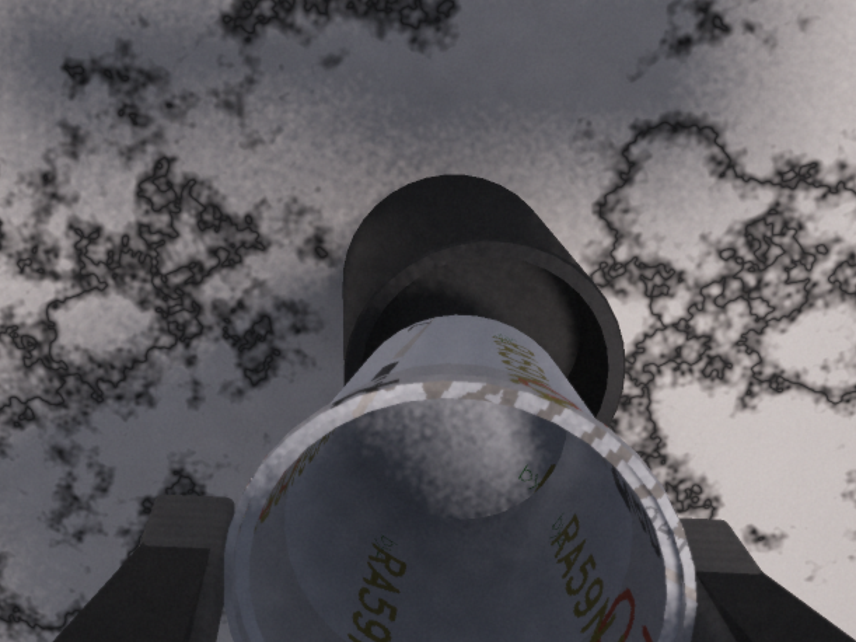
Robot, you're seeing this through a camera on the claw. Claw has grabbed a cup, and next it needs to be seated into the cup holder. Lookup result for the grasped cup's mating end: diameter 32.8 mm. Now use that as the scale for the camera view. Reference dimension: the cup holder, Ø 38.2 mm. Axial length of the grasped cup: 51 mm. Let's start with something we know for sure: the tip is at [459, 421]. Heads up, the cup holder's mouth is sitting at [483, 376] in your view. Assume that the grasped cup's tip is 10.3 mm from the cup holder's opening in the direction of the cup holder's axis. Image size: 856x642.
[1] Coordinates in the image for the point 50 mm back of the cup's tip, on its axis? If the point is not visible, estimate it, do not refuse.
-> [450, 598]
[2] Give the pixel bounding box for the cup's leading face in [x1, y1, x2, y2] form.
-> [349, 315, 572, 521]
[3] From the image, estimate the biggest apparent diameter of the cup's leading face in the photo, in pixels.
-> 224 px
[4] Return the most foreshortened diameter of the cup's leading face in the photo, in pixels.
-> 205 px
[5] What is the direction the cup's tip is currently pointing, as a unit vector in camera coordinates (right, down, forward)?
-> [0.16, -0.31, 0.94]
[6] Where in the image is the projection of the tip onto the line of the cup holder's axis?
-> [492, 400]
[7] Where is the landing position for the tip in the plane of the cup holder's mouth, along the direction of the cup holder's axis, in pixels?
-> [452, 396]
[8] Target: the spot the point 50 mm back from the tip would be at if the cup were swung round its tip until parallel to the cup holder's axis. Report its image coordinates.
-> [510, 608]
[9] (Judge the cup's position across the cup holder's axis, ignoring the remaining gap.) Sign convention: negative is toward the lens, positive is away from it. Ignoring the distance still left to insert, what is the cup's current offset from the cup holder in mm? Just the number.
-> 1.6
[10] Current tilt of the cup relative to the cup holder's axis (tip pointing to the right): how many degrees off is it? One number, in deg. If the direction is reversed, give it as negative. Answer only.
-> +6
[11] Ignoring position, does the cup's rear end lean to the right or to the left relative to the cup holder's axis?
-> left
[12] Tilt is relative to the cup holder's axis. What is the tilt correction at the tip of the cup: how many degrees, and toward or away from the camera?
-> 3° toward the camera
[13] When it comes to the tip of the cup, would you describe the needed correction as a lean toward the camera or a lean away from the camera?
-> Toward
